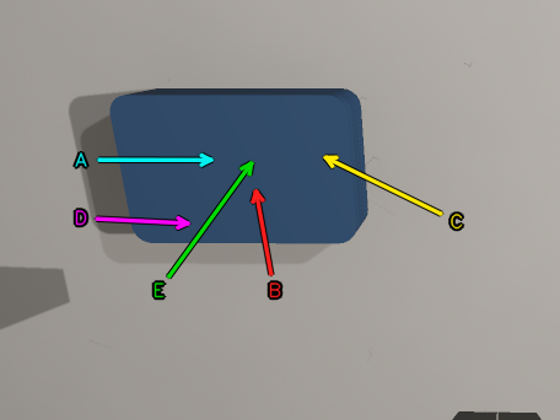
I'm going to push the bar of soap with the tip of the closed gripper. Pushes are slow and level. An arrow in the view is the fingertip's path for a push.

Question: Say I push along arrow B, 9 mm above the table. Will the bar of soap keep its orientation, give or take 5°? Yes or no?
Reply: Yes
